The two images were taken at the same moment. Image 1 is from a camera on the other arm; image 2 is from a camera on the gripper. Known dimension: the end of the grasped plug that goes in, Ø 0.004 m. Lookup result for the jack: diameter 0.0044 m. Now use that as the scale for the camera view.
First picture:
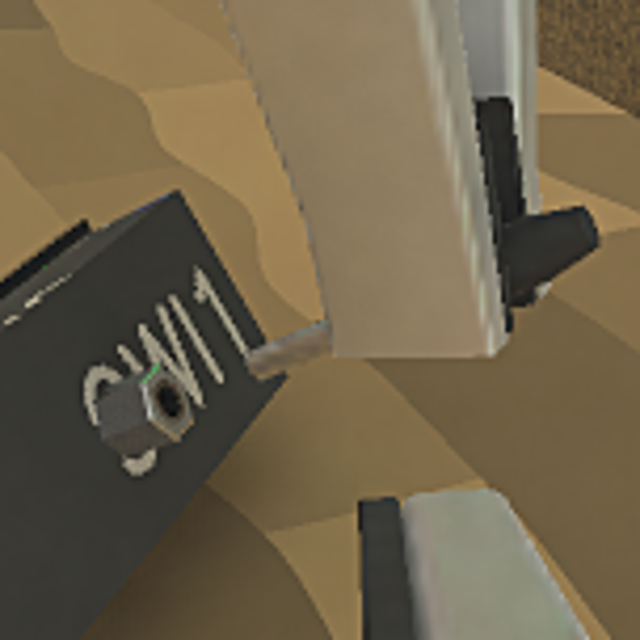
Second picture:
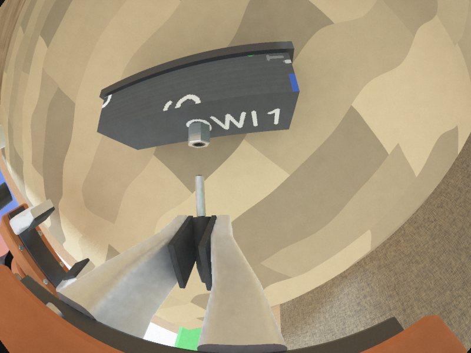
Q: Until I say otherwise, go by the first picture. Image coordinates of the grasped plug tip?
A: x=253, y=366
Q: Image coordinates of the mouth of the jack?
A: x=169, y=401
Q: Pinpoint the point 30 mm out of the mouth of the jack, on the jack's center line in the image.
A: x=358, y=324
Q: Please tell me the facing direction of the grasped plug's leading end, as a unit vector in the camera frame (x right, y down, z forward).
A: [-0.80, 0.39, 0.47]
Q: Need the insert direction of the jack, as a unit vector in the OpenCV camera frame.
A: [-0.79, 0.39, 0.47]
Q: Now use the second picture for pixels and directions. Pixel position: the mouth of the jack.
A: x=198, y=144
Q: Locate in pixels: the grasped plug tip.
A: x=199, y=175
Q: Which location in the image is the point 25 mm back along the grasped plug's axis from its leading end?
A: x=202, y=233
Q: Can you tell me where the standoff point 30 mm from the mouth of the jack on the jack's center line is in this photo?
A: x=201, y=212
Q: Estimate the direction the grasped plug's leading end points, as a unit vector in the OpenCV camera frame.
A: [-0.07, -0.98, 0.16]
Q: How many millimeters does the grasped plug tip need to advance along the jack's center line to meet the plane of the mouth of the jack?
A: 14.0 mm
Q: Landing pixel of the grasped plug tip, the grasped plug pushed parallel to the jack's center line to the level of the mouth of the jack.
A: x=198, y=144
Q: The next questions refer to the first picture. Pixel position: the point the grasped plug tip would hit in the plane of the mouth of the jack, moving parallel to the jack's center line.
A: x=169, y=400
